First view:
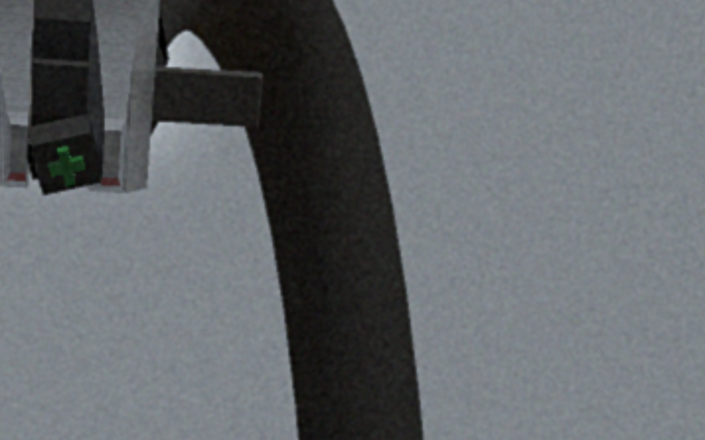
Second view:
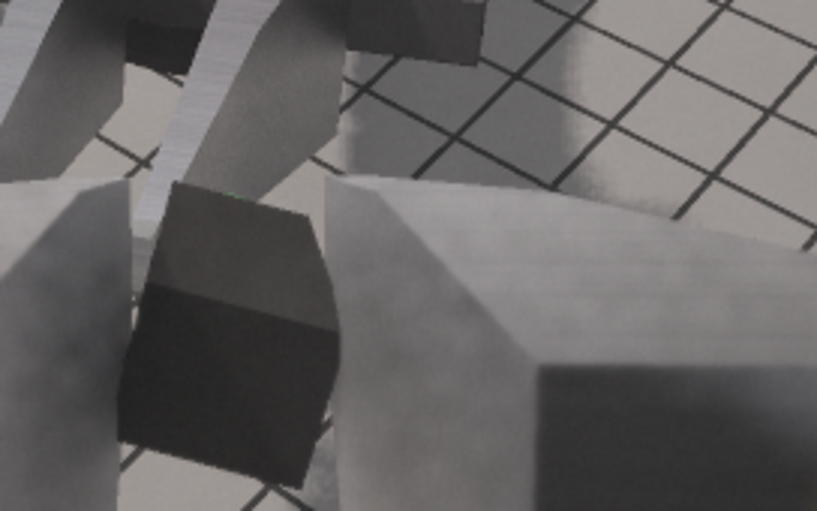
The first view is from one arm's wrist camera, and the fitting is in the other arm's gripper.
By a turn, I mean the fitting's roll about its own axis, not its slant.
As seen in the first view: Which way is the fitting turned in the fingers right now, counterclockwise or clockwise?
counterclockwise

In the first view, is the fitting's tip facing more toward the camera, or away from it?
toward

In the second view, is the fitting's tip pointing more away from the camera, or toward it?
away
